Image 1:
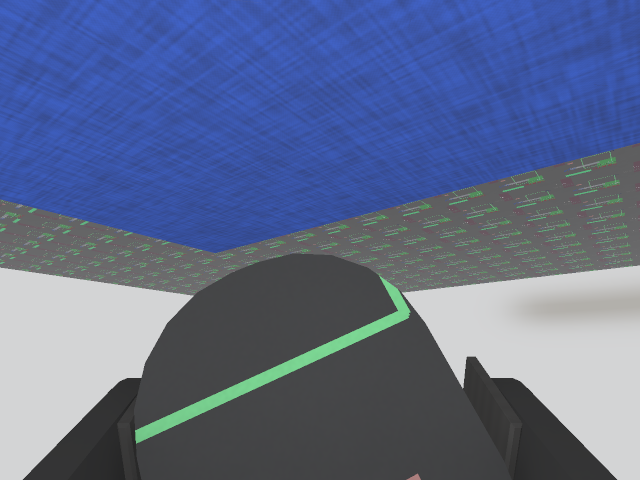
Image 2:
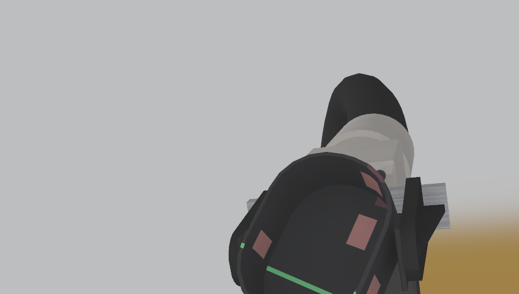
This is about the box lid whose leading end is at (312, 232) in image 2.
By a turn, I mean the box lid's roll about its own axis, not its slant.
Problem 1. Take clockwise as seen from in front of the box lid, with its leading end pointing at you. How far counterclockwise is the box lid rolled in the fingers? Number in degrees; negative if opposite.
-24
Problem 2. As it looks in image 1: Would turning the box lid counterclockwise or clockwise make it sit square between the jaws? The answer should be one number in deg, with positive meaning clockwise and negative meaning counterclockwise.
24
